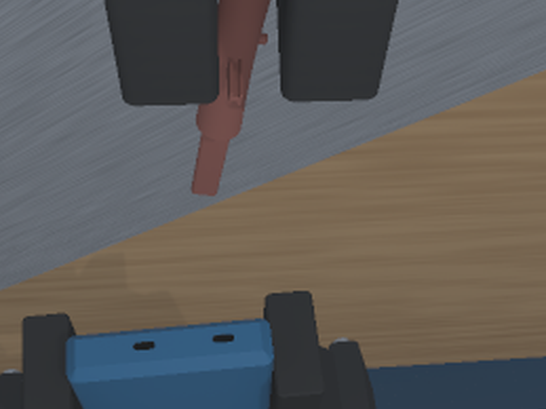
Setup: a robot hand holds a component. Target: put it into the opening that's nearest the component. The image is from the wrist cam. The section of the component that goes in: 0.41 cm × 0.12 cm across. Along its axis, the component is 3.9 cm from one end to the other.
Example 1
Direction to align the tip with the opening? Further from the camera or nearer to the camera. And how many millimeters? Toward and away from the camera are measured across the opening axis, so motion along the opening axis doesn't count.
further, 0.8 mm
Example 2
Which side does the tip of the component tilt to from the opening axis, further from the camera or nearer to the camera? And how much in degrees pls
further, 2.7 degrees
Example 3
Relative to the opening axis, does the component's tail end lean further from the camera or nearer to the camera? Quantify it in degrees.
nearer, 2.7 degrees
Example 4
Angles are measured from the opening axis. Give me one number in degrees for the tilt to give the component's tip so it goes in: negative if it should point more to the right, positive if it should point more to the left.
-10.8°
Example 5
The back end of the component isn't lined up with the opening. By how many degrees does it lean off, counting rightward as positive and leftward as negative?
+10.8°
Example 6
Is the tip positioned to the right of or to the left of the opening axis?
left
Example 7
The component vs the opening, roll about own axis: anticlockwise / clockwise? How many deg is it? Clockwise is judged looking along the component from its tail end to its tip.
Unclear from this view: somewhere between 10.0 degrees clockwise and 19.0 degrees anticlockwise. A closer look or another angle would help.
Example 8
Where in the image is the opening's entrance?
(223, 338)
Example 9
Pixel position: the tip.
(203, 191)
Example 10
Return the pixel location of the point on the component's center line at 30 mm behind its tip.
(240, 18)
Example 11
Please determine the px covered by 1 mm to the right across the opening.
4.7
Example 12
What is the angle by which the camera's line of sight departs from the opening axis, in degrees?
29.9 degrees
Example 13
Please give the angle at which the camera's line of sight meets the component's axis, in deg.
38.9 degrees
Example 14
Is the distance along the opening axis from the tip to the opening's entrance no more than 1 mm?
no
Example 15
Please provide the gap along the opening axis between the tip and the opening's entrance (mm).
46.0 mm
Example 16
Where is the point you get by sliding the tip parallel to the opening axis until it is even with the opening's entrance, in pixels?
(214, 342)
